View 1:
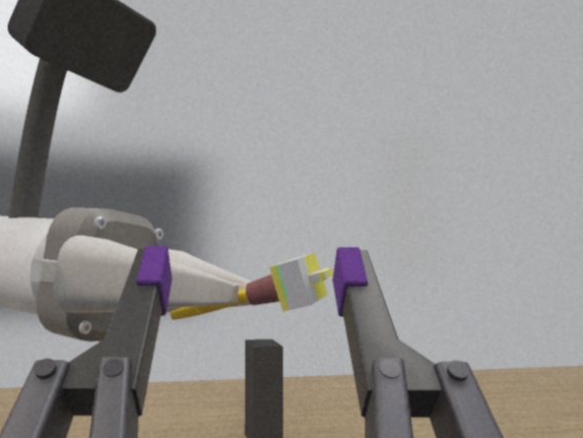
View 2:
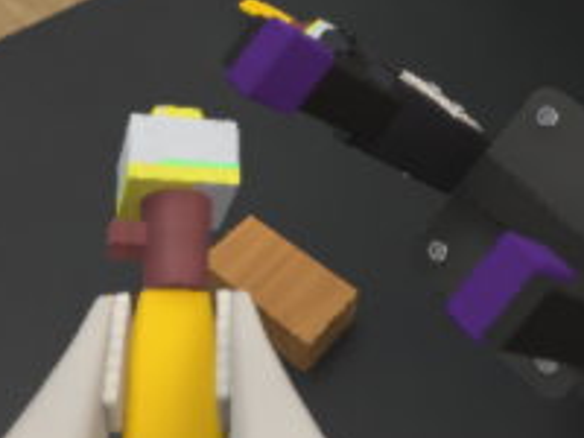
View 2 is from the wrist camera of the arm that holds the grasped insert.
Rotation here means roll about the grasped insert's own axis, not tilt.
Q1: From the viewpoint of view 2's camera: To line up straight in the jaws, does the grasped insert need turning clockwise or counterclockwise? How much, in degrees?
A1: counterclockwise, 14.2°
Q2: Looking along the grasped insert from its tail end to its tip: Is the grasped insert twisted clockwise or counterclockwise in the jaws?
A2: clockwise
